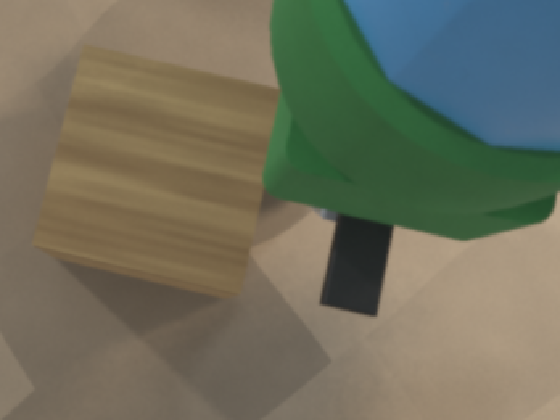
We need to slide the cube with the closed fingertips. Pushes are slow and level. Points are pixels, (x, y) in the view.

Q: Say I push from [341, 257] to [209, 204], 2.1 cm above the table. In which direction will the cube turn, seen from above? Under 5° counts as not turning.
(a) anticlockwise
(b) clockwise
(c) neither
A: c
